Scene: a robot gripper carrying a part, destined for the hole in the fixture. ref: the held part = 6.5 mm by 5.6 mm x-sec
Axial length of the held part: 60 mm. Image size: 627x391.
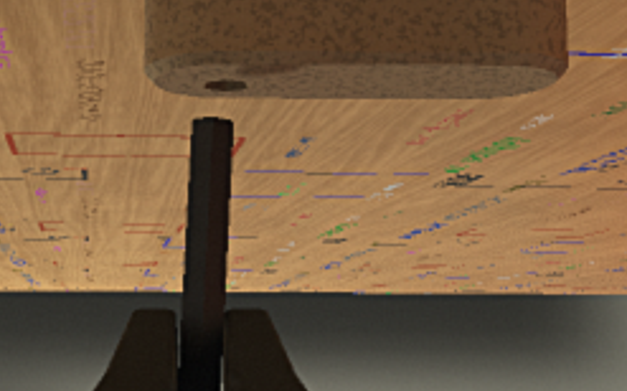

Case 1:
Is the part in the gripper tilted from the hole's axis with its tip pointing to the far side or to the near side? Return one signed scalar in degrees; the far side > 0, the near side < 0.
3
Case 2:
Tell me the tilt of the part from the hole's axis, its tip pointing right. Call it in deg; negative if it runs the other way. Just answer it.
3
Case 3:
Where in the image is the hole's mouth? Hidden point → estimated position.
(226, 85)
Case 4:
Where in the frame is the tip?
(212, 121)
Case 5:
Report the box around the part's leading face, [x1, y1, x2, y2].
[191, 115, 234, 127]
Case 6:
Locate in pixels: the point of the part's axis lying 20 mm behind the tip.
(205, 269)
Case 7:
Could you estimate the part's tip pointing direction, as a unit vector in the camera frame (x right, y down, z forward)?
[0.05, -0.99, 0.16]
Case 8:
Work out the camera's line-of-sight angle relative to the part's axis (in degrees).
75
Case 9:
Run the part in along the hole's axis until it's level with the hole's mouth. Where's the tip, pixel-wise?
(212, 85)
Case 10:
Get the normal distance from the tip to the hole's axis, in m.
0.0019
